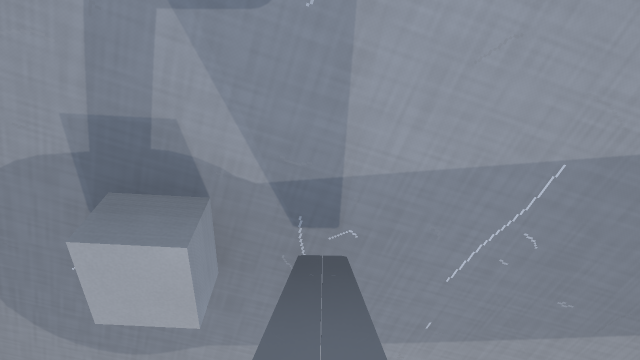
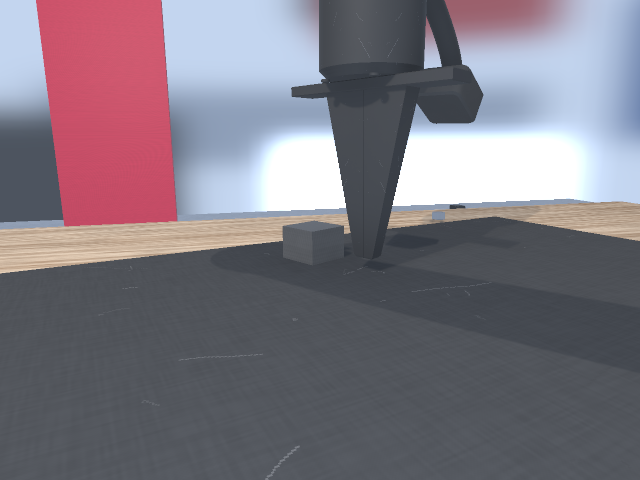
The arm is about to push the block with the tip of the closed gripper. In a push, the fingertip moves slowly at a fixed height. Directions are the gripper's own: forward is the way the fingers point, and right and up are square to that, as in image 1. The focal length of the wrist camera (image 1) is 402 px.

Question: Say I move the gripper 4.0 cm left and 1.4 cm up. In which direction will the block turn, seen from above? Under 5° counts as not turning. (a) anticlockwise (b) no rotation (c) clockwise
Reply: a

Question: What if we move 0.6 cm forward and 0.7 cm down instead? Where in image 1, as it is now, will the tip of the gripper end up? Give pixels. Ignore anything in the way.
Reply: [322, 266]

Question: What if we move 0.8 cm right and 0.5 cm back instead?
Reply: [351, 277]

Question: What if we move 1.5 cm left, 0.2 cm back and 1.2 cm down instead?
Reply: [273, 296]
